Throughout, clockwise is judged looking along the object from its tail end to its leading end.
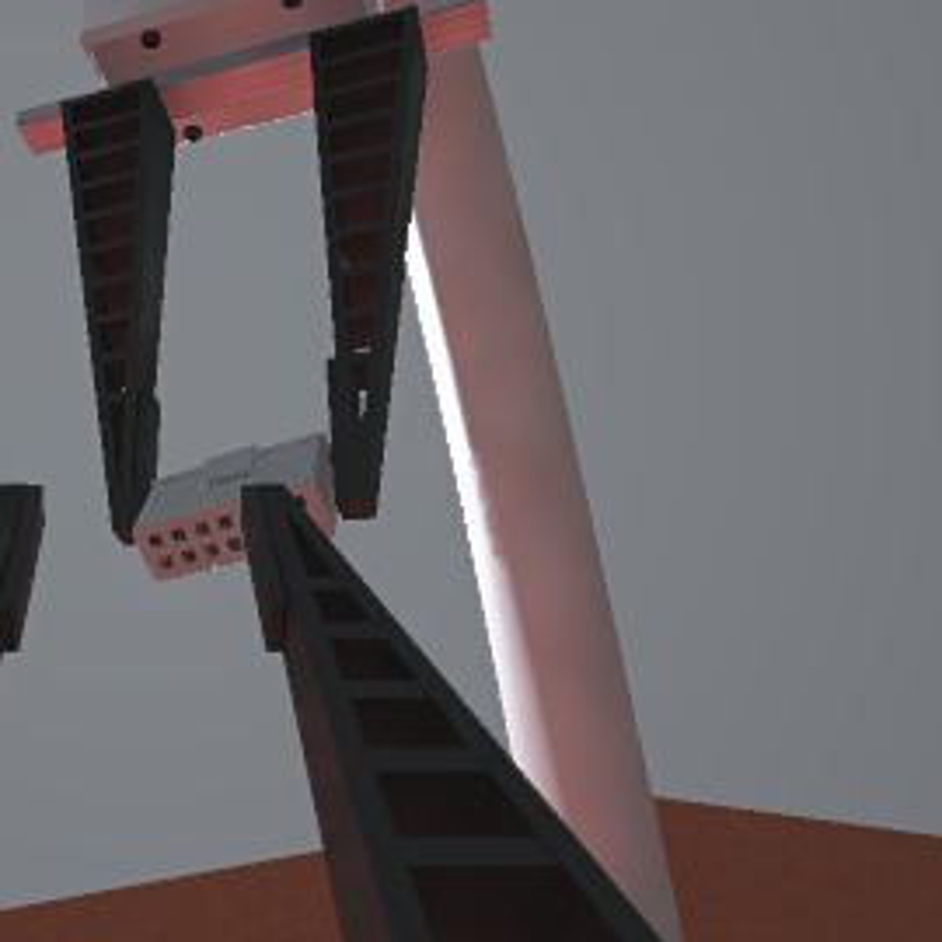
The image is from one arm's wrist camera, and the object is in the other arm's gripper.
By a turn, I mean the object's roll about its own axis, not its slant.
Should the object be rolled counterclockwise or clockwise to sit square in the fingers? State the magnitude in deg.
9° counterclockwise
